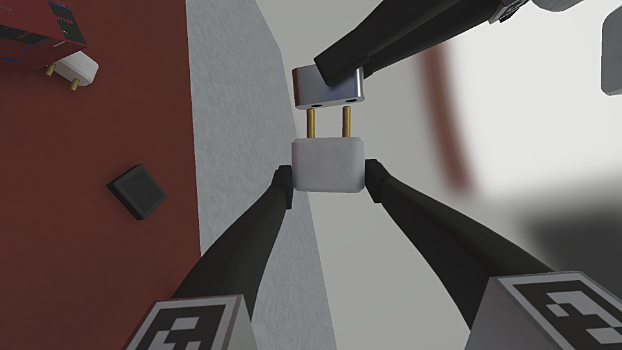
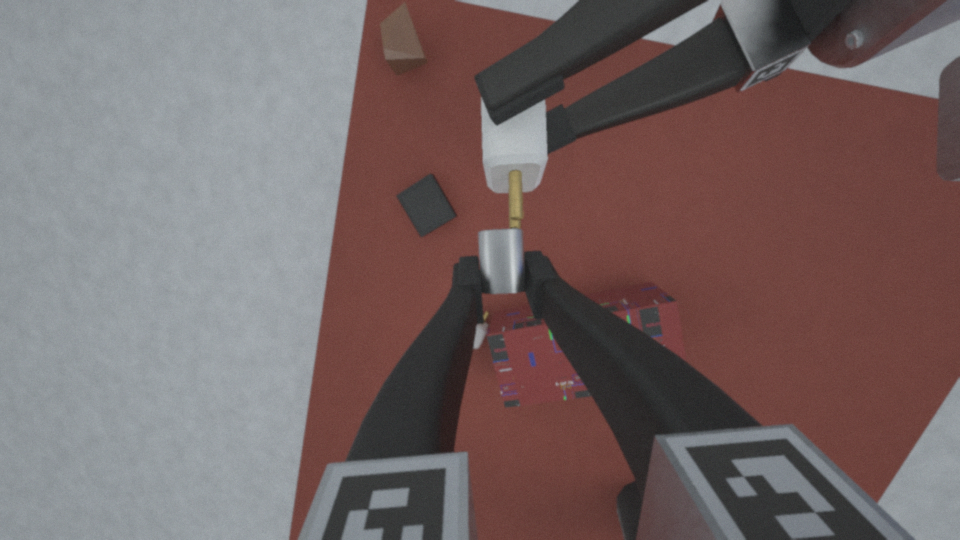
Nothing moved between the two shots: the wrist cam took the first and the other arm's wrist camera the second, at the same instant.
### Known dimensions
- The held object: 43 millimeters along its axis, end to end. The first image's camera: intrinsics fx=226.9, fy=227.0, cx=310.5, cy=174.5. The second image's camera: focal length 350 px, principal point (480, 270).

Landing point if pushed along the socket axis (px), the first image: (327, 102)
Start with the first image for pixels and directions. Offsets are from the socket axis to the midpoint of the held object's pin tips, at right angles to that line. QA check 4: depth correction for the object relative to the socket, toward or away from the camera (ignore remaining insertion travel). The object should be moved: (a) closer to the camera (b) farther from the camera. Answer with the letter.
b
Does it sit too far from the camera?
No.
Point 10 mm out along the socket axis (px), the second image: (499, 204)
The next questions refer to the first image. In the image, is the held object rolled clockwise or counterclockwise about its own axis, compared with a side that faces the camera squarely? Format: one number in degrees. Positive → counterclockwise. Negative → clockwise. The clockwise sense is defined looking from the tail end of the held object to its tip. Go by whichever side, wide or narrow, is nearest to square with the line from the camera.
11
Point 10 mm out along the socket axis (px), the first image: (335, 122)
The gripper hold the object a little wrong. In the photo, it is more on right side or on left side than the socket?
Left side
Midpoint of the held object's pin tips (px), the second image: (516, 224)
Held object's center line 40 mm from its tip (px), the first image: (328, 184)
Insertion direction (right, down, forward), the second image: [0.05, 1.00, 0.02]
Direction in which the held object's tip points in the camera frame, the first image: [-0.01, -1.00, -0.10]
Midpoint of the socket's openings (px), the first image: (333, 103)
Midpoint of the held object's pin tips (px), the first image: (328, 107)
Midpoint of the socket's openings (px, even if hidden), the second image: (501, 233)
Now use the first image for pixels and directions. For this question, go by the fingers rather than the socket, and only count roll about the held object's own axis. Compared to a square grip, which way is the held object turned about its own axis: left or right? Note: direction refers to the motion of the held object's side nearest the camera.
Left
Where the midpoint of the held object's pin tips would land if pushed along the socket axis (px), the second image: (516, 233)
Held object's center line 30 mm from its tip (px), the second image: (513, 140)
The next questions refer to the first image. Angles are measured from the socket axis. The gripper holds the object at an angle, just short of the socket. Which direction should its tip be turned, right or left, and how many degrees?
Left, 4 degrees
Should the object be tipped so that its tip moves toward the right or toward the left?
Its tip should move toward the left.
